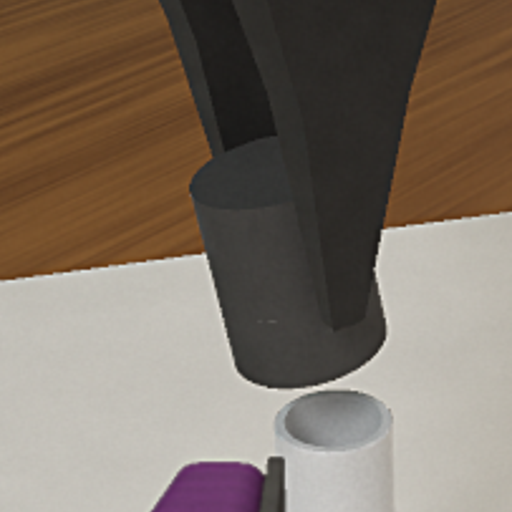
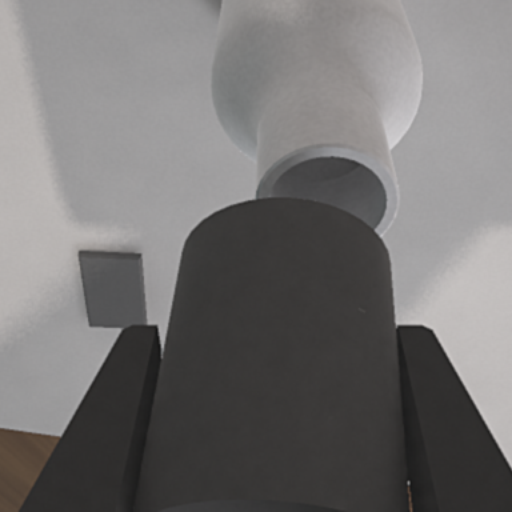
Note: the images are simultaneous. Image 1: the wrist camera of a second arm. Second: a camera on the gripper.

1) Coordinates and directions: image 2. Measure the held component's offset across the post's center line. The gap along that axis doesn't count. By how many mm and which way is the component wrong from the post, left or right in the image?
5.3 mm left
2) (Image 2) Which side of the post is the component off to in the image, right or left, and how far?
Left, 5.3 mm
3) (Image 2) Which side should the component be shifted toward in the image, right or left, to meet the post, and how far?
Right, 5.3 mm
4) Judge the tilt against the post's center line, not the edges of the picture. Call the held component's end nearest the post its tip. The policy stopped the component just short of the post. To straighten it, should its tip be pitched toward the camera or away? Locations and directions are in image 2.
Its tip should be pitched away from the camera.
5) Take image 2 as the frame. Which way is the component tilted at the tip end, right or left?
Right
